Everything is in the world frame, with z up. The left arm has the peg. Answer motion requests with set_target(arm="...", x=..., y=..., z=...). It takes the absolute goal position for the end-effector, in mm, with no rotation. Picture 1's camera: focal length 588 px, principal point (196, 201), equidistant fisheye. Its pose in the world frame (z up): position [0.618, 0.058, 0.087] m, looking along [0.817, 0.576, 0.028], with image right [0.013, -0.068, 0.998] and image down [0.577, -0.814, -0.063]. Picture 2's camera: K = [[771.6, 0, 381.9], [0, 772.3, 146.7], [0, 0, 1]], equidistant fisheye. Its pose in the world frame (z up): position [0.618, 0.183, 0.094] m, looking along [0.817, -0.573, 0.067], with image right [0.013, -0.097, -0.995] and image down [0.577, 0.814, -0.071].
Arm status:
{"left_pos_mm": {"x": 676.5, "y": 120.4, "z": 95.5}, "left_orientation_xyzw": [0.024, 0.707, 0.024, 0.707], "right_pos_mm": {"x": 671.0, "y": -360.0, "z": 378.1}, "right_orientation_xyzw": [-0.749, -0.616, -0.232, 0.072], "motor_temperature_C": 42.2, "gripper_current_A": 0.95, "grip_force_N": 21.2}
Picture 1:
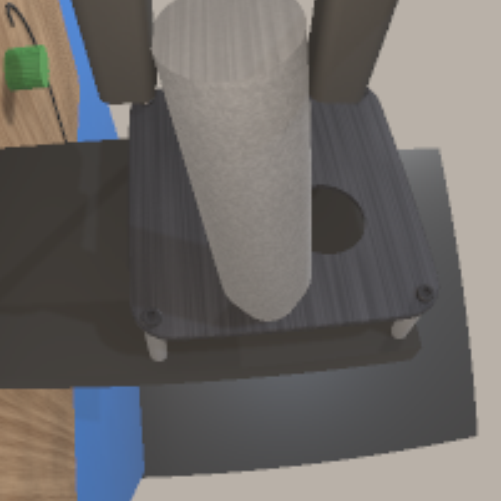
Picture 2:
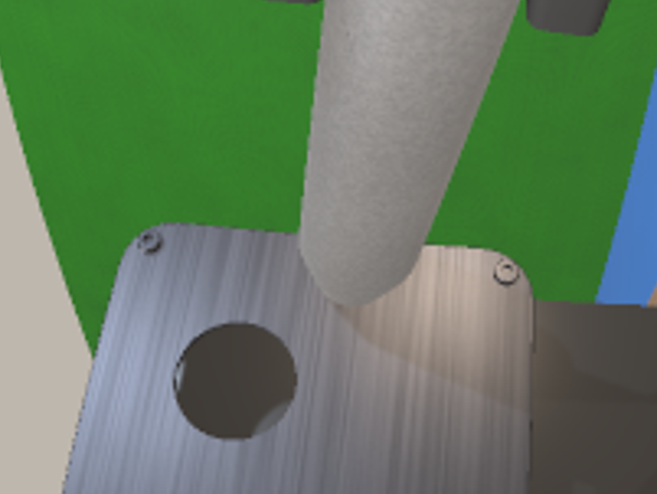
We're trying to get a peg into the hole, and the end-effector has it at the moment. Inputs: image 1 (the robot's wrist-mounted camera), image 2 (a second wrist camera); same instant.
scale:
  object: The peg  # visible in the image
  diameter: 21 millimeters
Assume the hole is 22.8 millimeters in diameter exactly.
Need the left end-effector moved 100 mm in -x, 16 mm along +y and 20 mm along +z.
set_target(arm="left", x=576.5, y=136.4, z=115.5)
